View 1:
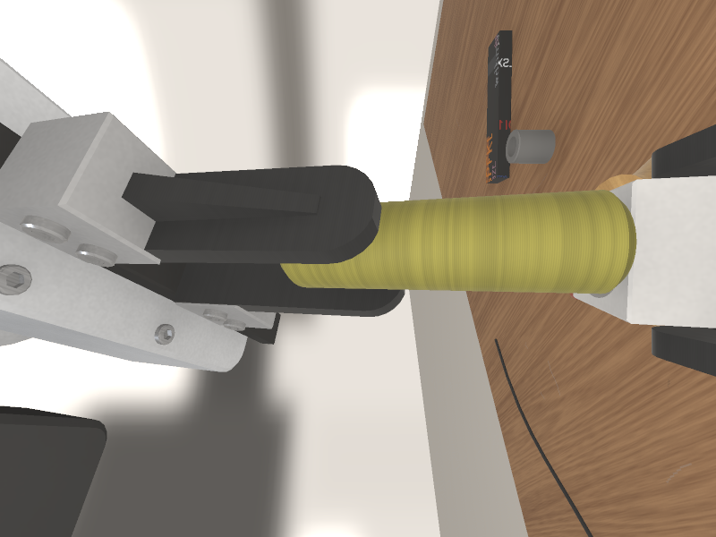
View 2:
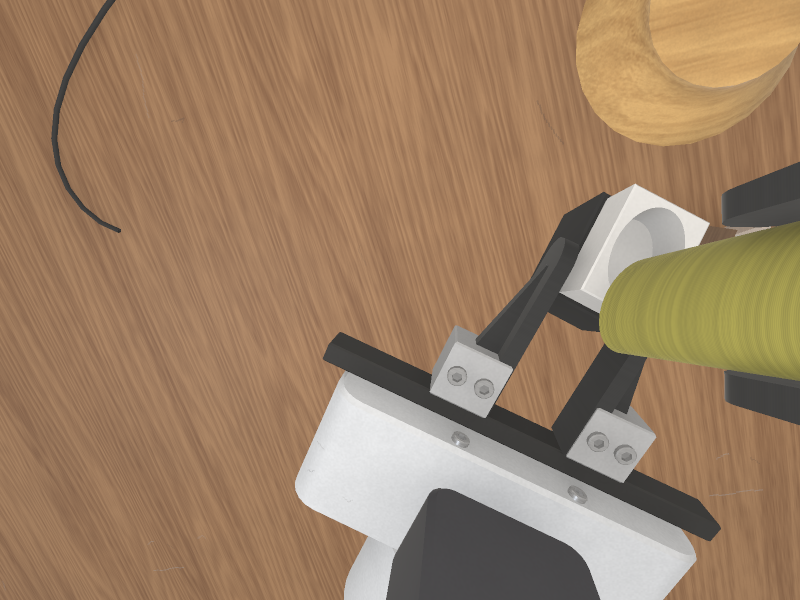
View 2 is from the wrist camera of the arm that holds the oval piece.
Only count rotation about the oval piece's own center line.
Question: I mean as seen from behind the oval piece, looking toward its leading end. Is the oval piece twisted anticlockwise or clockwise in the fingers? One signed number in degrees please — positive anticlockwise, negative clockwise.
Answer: -30
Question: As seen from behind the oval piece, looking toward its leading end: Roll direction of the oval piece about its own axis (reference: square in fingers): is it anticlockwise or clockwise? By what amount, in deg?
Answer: clockwise, 30°
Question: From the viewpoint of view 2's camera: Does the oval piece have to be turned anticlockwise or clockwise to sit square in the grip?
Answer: anticlockwise
